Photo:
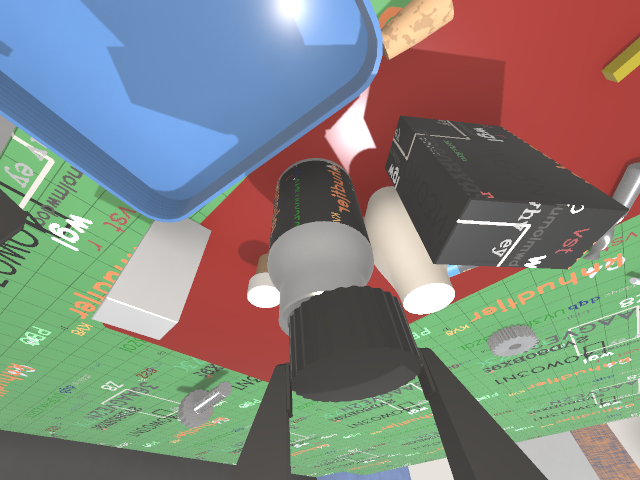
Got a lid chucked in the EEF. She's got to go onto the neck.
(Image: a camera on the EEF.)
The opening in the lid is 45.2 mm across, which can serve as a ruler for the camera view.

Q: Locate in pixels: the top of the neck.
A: [325, 321]
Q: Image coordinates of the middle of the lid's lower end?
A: [345, 320]
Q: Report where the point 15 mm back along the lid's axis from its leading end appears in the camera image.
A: [352, 354]
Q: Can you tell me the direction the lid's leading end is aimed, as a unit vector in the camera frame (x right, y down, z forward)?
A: [-0.11, -0.68, 0.73]
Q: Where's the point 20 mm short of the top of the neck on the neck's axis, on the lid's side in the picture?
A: [329, 364]
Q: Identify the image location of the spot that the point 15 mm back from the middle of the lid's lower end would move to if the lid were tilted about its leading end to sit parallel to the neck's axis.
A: [350, 354]
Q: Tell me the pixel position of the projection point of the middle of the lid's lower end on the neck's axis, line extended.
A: [326, 331]
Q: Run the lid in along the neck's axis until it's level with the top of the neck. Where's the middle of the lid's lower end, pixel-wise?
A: [344, 311]
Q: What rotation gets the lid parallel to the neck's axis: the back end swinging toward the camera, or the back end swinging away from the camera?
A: toward
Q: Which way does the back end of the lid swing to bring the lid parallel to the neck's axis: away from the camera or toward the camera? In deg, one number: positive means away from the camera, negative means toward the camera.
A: -2
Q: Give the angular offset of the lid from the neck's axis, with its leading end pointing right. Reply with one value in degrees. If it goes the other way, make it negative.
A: -2
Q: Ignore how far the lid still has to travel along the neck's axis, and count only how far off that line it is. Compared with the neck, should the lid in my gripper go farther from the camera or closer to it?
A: It should go farther from the camera.
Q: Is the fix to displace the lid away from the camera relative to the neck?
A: Yes
